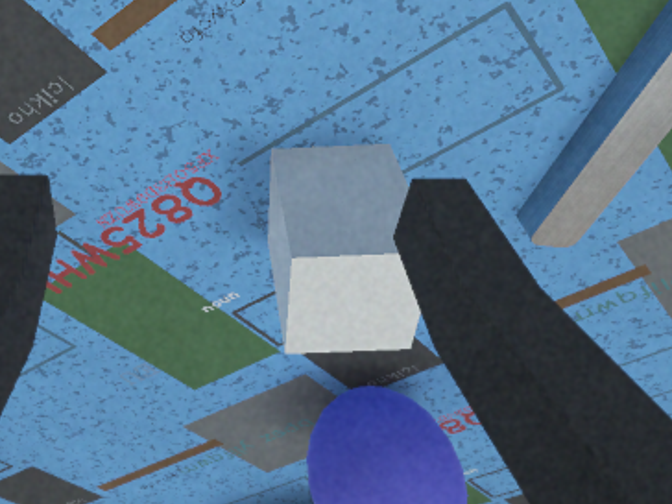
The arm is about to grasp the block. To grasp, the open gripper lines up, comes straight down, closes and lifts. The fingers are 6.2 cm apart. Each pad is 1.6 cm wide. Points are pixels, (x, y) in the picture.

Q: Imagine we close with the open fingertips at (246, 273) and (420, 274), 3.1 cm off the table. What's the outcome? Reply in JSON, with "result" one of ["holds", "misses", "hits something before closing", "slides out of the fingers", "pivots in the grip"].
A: {"result": "holds"}
